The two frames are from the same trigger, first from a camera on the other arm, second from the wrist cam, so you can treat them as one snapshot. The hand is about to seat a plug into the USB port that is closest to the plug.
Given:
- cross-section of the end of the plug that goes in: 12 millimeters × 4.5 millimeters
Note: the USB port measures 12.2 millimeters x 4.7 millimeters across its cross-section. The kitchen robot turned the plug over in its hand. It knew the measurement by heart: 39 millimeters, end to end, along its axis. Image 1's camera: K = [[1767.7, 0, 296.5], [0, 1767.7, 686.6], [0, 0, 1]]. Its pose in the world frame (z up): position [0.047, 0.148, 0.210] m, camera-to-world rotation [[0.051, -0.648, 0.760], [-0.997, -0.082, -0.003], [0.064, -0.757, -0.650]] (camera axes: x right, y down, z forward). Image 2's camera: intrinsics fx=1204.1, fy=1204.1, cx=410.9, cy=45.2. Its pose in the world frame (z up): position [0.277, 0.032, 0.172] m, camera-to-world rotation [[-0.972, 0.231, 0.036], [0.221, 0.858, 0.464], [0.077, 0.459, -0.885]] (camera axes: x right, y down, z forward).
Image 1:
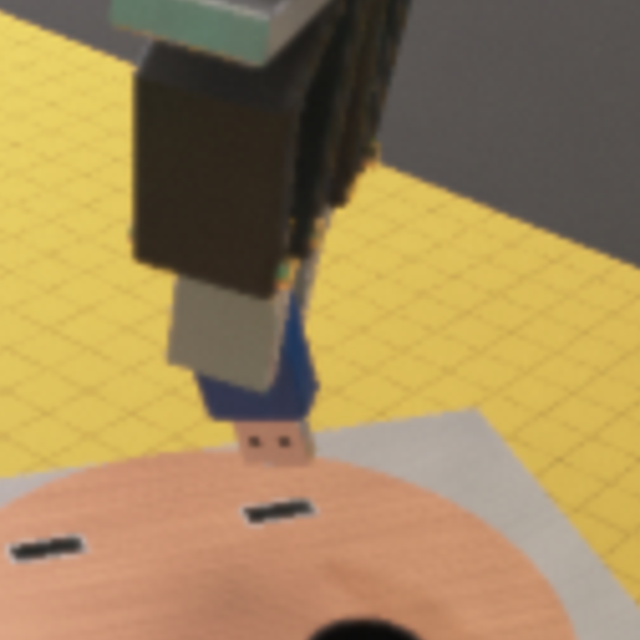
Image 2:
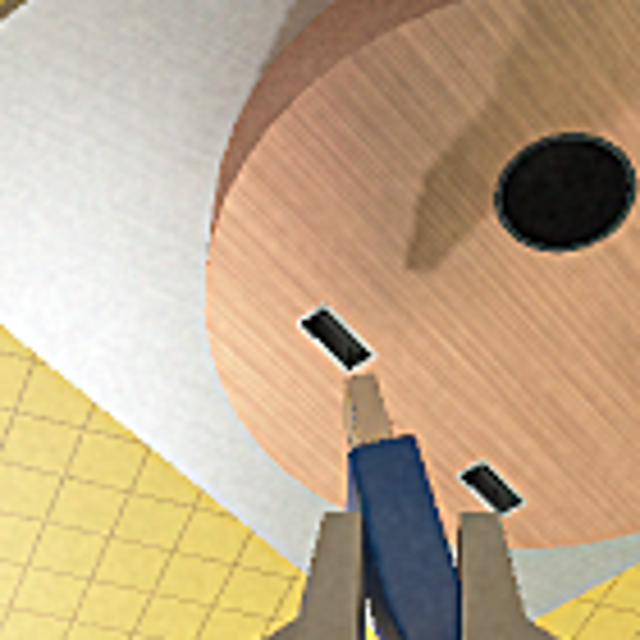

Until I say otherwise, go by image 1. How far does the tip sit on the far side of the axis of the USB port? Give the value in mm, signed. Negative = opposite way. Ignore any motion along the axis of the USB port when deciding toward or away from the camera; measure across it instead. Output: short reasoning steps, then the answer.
Image 1: tip at [280, 458], USB port at [278, 511]
Image 2: tip at [358, 397], USB port at [336, 339]
Let g be the gap along the axis, d the offset away from image 1's camera, and s the offset to the right in image 1
s ≈ -0.3 mm
In image 1 it looks 9.0 mm out along the axis: 0.82 g + 0.57 d = 9.0
In image 2 it looks 2.8 mm across the axis (right is positive): -0.97 d - 0.24 s = 2.8
Solving: g = 12.9 mm, d = -2.8 mm
Final answer: -2.8

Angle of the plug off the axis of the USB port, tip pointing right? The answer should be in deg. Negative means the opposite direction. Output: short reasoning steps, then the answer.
Tip at [280, 458]
10 mm back along its center line: [267, 413]
If it were straight, that would be at [284, 407]
The difference has a component of 16.7 px left
At about 5.99 px/mm, that's 16.7 / 5.99 = 2.8 mm
Its tail end leans asin(2.8 / 10) = 16° that way, so its tip points right
Final answer: +16

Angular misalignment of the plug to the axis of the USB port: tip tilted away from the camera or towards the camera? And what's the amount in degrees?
away, 8 deg

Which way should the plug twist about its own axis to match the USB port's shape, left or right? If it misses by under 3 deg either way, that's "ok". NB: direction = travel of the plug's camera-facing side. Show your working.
Across its tip, its midline runs from [248, 457] to [314, 458]
Matched to the USB port, that would run from [248, 472] to [312, 444]
So it's rolled about 36° left
Final answer: right

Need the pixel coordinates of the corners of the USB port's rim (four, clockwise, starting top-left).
[241, 509], [306, 498], [315, 513], [250, 524]

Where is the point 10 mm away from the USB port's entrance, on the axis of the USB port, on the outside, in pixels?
[282, 463]

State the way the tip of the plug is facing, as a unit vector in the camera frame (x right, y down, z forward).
[0.22, 0.66, 0.72]

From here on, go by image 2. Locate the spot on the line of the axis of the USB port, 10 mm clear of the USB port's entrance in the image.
[338, 385]

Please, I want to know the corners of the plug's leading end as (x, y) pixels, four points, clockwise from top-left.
[343, 376], [375, 370], [373, 417], [343, 423]

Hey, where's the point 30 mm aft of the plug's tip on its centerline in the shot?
[414, 602]

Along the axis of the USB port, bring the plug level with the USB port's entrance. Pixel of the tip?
[355, 336]

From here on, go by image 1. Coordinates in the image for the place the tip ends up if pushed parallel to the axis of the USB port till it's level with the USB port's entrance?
[276, 520]
